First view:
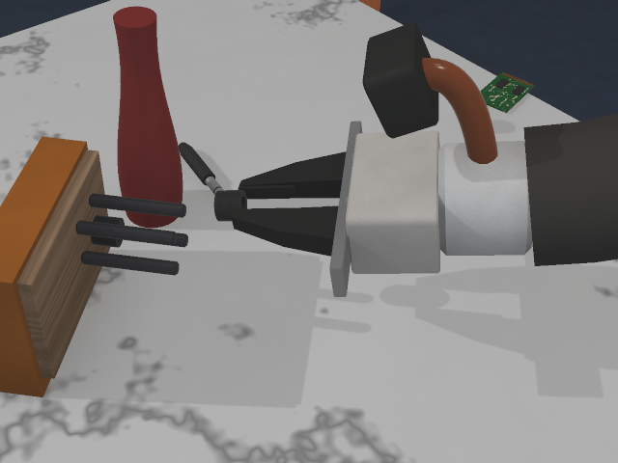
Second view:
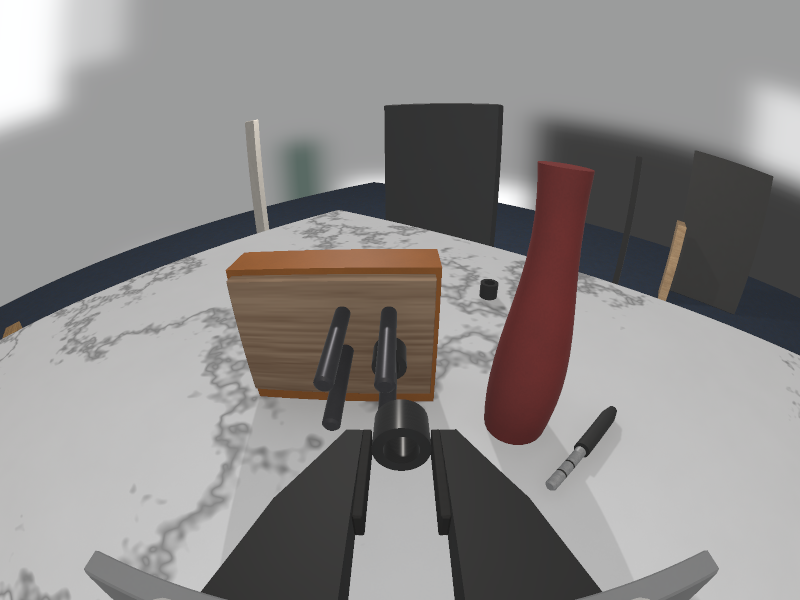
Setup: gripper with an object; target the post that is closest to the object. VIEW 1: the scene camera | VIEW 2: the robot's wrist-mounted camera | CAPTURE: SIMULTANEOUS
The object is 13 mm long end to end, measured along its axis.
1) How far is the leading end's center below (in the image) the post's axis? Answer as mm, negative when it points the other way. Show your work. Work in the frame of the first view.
Leading end at [218, 205], post at [185, 211]
Gap along the axis ≈ 15.9 mm
Pushed straight on, it lands at [187, 202]
Its miss has a component of 9.0 px up in the image
Scale that way ≈ 1.95 px/mm
Offset = 9.0 / 1.95 = 4.6 mm
Answer: -4.6

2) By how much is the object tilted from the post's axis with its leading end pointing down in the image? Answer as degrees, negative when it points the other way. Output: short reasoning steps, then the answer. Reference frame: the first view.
Leading end at [218, 205]
10 mm back along its center line: [237, 205]
If it were straight, that would be at [237, 208]
The difference has a component of 2.6 px up in the image
At about 1.95 px/mm, that's 2.6 / 1.95 = 1.3 mm
Its back end leans asin(1.3 / 10) = 7° that way, so its leading end points down in the image
Answer: 7

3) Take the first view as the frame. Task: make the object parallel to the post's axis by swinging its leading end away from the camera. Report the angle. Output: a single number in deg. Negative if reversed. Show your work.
If it were straight, the object would be seen about 81° from end-on
It's seen about 74° from end-on
Its back end leans 81 - 74 = 7° towards the camera, so its leading end points away from the camera
Answer: -7

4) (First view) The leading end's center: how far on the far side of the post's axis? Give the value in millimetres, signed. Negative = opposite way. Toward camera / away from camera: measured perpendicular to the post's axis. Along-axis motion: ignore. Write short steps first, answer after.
The first view: leading end at [218, 205], post at [185, 211]
The second view: leading end at [401, 420], post at [384, 387]
Let g be the gap along the axis, d the offset away from the first view's camera, and s the offset downward in the first view
s ≈ -4.6 mm
In the first view it looks 16.3 mm out along the axis: 0.98 g + 0.2 d = 16.3
In the second view it looks 5.5 mm across the axis (right is positive): 0.79 d - 0.62 s = 5.5
Solving: g = 15.9 mm, d = 3.4 mm
Answer: 3.4
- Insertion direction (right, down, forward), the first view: [-0.99, -0.12, 0.05]
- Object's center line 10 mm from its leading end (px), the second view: [401, 442]
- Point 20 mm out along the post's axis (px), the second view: [382, 433]
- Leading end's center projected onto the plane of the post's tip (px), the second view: [401, 385]
